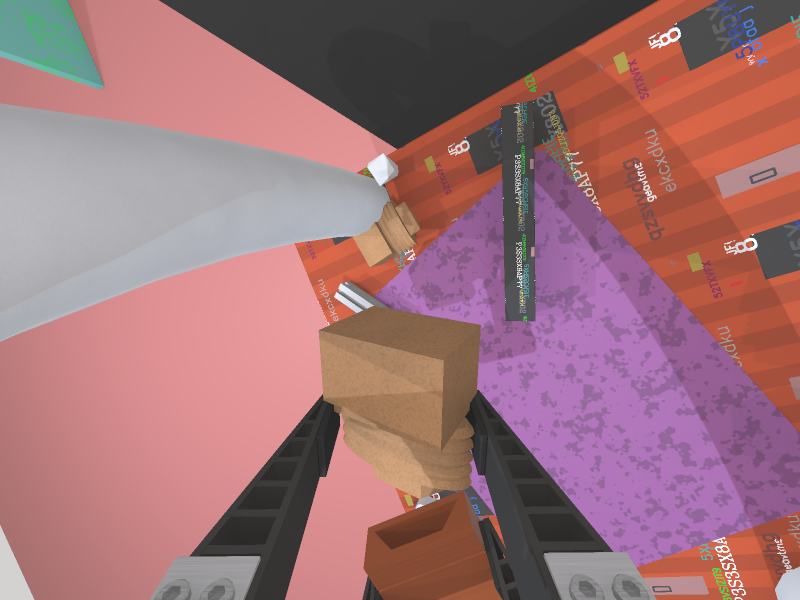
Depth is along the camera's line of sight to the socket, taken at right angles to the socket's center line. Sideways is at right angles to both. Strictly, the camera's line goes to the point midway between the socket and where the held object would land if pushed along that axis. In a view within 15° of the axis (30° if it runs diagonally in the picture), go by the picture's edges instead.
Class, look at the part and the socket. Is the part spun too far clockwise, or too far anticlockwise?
clockwise

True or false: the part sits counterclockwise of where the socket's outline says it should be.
False.

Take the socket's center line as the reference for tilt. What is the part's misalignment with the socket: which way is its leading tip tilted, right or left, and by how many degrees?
Left, 23 degrees

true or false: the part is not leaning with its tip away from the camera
false

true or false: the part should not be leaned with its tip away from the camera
true

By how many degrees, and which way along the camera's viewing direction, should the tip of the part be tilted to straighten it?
12° toward the camera

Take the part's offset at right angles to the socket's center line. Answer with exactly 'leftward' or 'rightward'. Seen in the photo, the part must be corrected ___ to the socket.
leftward

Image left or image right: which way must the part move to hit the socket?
Image left

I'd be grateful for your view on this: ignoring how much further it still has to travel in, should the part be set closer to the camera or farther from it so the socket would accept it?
farther

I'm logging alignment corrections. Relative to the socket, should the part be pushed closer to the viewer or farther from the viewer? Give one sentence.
It should be pushed farther from the viewer.

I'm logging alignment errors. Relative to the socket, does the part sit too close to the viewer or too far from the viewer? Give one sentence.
It sits too close to the viewer.
